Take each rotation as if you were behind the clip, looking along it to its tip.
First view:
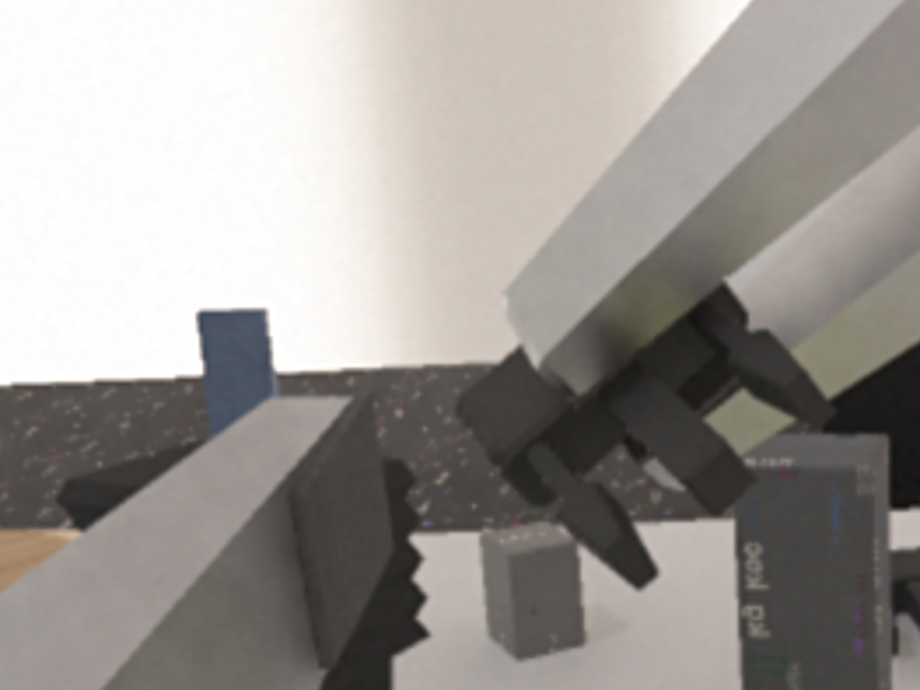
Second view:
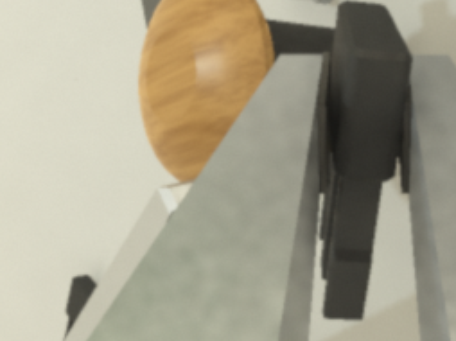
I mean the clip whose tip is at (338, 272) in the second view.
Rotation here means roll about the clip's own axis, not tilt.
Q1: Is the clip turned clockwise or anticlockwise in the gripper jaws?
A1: anticlockwise
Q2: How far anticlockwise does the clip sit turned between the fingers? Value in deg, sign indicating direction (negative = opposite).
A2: 5
